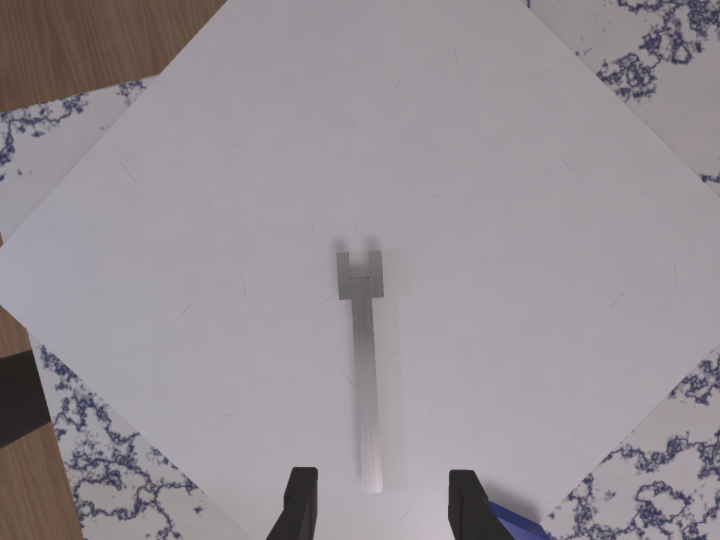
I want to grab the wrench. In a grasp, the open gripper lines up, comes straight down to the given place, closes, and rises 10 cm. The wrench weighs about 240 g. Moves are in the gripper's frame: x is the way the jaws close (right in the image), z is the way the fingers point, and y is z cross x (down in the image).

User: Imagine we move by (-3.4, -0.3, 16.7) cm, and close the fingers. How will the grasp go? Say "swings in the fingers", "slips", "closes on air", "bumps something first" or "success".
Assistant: bumps something first
